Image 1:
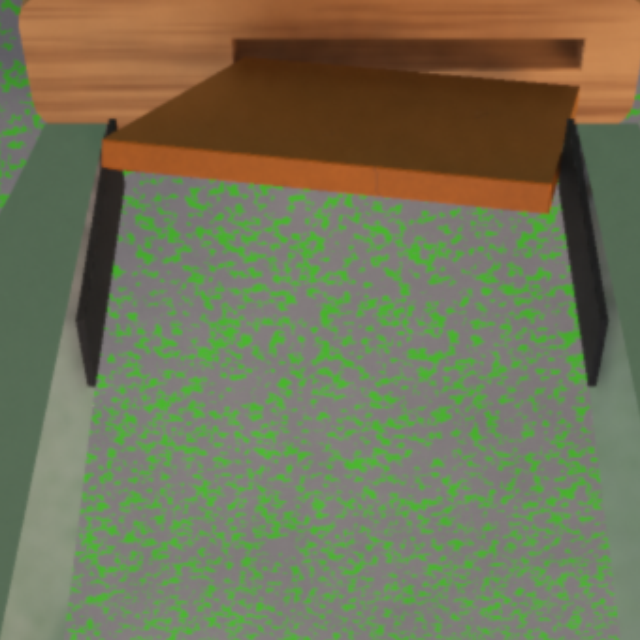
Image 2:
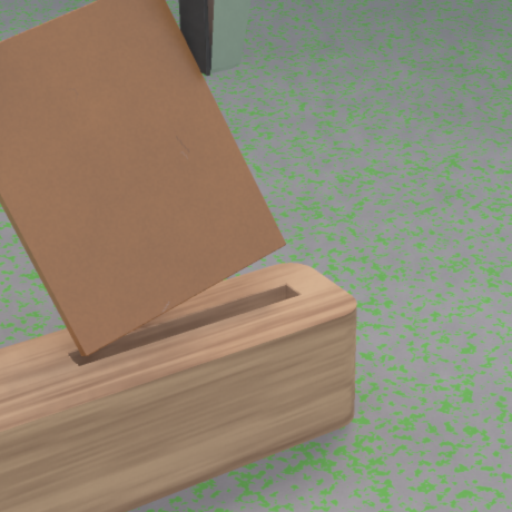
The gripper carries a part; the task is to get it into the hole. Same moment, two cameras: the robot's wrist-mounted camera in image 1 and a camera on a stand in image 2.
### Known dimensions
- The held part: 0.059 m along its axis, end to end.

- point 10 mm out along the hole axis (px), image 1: (410, 100)
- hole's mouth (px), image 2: (188, 322)
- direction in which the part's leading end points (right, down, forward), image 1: [0.20, -0.23, 0.95]
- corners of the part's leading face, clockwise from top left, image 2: (82, 356), (280, 246), (286, 244), (86, 356)
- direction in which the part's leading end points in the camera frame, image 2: [0.44, 0.89, 0.16]
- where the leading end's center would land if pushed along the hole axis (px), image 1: (407, 57)
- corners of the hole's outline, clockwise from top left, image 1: (232, 40), (584, 40), (579, 70), (234, 70)

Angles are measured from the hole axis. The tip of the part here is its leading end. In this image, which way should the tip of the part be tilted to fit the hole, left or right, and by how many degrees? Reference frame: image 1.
Left, 9 degrees

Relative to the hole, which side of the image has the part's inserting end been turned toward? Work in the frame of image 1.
Right
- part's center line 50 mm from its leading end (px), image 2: (68, 67)
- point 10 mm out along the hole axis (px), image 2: (186, 278)
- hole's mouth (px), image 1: (407, 55)

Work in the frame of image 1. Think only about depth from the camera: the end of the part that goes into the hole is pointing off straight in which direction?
Away from the camera

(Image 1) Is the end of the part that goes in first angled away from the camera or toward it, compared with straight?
away
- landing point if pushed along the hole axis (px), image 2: (189, 323)
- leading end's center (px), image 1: (408, 82)
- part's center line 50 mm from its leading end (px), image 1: (337, 157)
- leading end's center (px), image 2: (187, 298)

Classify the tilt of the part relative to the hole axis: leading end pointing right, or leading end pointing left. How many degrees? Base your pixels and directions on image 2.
right, 24°
